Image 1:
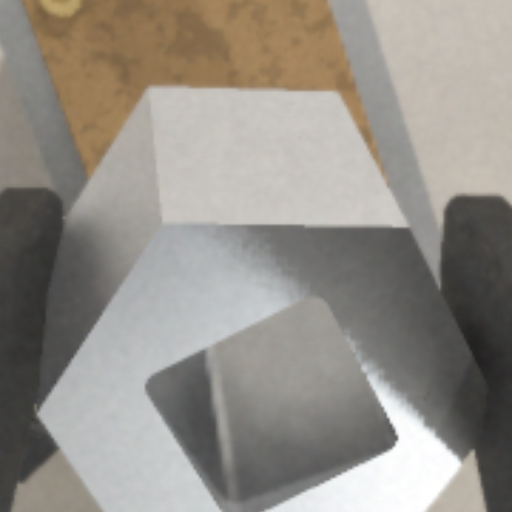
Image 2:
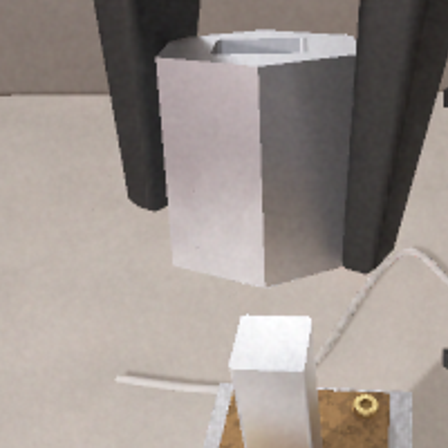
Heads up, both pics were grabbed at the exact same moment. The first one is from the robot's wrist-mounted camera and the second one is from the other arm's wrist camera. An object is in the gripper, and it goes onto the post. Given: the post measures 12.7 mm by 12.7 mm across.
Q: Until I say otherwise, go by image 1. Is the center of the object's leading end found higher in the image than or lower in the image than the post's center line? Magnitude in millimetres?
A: 1 mm lower
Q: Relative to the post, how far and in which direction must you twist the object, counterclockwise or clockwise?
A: Twist it 9° clockwise.
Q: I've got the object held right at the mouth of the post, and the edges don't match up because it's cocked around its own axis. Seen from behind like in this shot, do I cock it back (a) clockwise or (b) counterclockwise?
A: a
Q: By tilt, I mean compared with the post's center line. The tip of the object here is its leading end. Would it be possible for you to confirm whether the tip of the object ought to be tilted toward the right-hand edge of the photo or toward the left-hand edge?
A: It ought to be tilted toward the right-hand edge.
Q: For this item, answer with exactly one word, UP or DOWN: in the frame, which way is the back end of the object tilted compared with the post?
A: DOWN
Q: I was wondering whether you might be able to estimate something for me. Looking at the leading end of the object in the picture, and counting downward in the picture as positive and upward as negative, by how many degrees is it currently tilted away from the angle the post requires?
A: -15°
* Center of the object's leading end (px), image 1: (235, 240)
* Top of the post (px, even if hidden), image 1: (243, 206)
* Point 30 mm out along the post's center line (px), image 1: (255, 246)
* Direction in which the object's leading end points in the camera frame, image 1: [-0.12, -0.43, 0.90]
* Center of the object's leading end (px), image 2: (267, 243)
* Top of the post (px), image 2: (271, 342)
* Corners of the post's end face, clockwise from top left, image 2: (241, 315), (311, 317), (303, 372), (227, 368)
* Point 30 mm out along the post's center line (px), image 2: (251, 199)
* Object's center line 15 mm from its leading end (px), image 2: (264, 149)
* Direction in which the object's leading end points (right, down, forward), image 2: [0.02, 0.93, 0.38]
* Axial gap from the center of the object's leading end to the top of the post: 22 mm
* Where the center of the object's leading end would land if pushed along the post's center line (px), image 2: (279, 342)
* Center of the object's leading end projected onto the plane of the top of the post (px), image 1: (230, 212)
